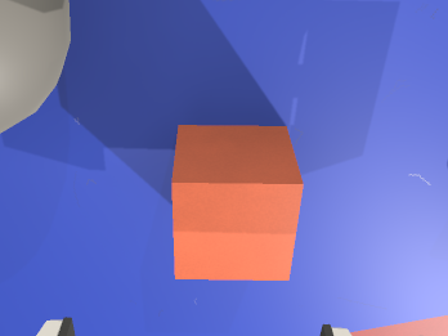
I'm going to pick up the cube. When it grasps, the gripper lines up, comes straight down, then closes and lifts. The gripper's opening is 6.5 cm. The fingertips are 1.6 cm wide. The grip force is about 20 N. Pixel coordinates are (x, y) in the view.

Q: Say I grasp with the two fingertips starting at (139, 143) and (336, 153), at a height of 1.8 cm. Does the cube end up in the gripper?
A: Yes
